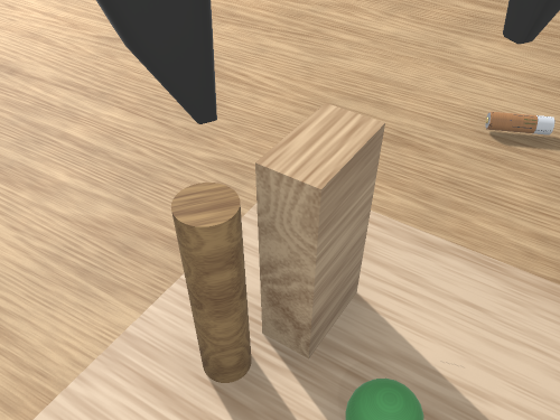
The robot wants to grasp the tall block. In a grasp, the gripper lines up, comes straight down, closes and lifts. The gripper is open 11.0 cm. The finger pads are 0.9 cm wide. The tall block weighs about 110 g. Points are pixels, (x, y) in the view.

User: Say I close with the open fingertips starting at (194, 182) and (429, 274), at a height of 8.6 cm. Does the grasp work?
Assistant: Yes.
